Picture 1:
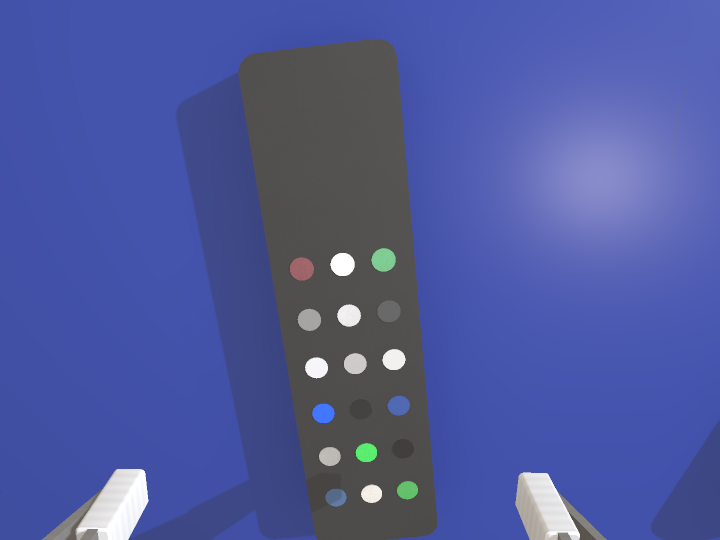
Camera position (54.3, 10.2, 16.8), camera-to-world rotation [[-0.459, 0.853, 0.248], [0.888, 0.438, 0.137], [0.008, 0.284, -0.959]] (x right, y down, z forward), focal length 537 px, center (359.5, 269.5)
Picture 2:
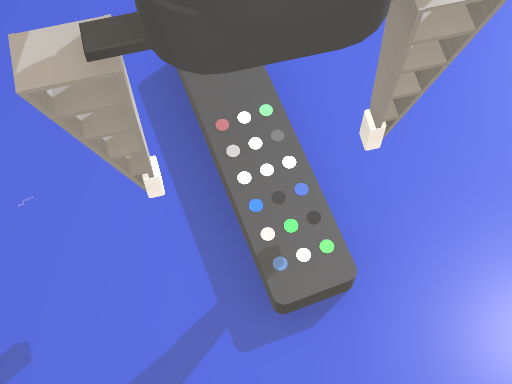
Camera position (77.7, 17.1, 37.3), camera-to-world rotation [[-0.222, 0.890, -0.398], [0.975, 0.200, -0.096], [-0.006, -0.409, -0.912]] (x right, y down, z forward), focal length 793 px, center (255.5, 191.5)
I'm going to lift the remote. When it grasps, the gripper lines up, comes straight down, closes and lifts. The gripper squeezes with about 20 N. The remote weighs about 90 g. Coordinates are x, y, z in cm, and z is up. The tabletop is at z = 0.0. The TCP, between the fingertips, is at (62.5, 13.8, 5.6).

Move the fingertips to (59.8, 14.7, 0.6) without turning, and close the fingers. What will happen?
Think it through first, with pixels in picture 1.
Open fingertips: (259, 330) and (538, 334)
Their height above the table: 0.6 cm
Way in: clear.
The fingers overlap it by 1.2 cm from their tips.
Width at the pads: 4.3 cm
Once gripped, the pads press on it about 10° from head-on.
Weight: about 90 g
Center of mass: (350, 317), 0.7 cm horizontally from the middle of where it's gripped
The pads can hold that.
Answer: It's held firmly, and lifts cleanly.
